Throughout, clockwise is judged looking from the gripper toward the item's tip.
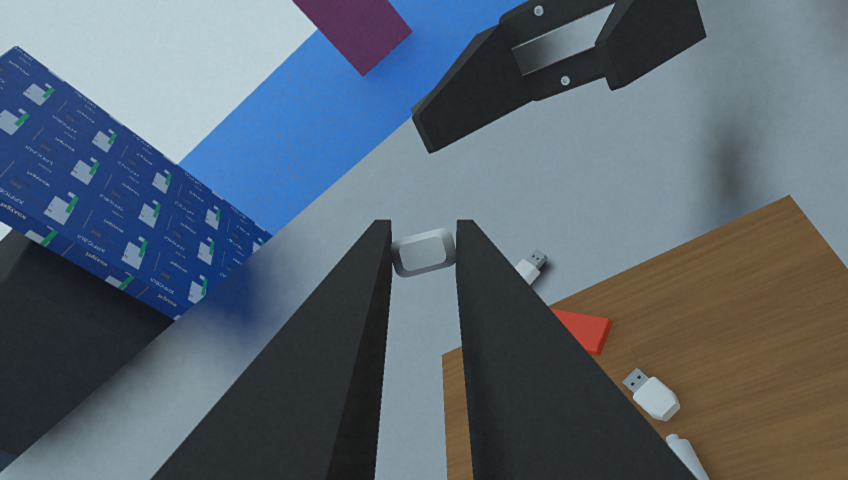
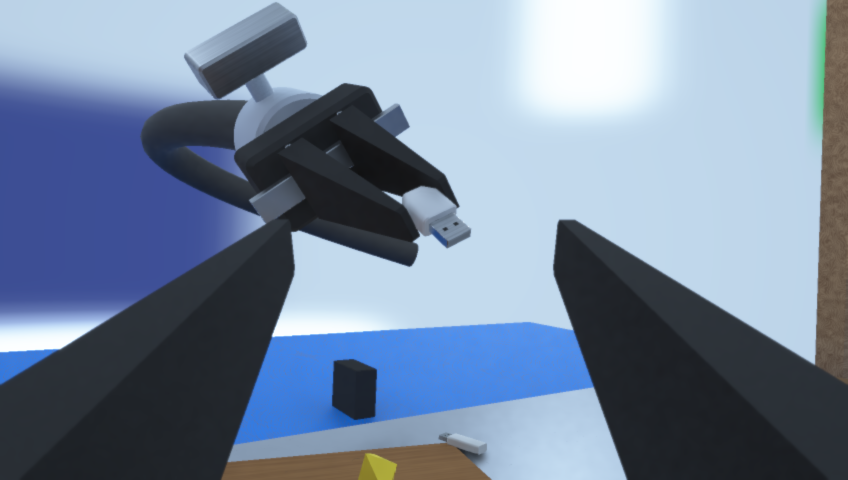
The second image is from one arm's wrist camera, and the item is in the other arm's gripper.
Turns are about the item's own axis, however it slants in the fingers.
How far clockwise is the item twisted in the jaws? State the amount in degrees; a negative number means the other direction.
-15
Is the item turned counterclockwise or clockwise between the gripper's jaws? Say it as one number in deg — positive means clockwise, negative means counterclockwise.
-15
